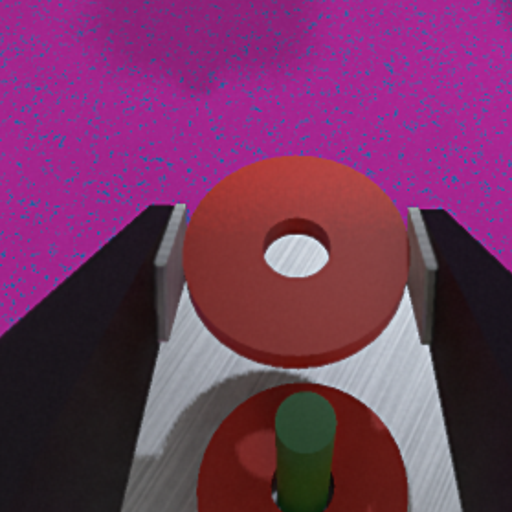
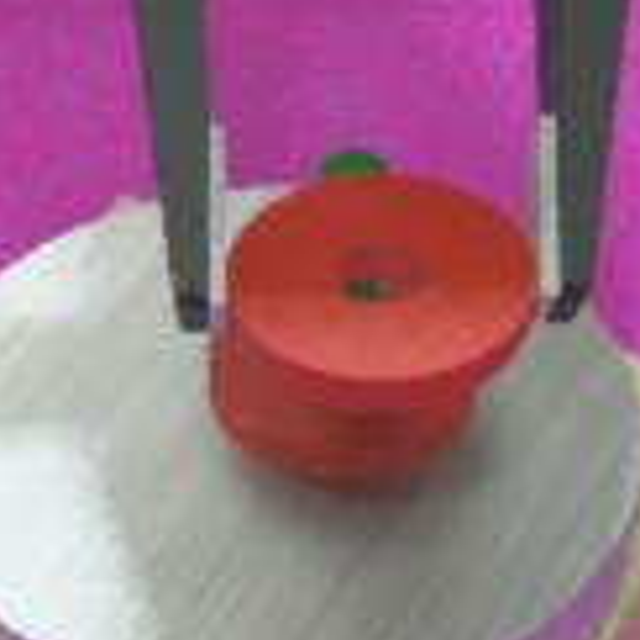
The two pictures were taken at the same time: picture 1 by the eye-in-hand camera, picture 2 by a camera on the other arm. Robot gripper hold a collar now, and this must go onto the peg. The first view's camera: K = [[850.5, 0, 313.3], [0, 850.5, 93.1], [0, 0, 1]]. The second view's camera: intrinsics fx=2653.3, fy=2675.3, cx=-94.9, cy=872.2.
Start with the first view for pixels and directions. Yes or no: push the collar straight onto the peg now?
No. Move the collar 1.9 mm right and 22.9 mm toward the camera. Then push it straight on.
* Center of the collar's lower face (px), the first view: (296, 263)
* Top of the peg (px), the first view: (305, 421)
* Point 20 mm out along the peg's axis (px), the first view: (308, 356)
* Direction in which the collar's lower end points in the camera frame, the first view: [-0.02, 0.65, 0.76]
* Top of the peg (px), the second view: (353, 169)
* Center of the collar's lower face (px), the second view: (377, 306)
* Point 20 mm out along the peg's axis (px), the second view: (361, 13)
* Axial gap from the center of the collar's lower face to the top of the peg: 0.1 mm
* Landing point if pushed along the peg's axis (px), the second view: (377, 308)
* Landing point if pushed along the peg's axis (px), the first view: (296, 263)
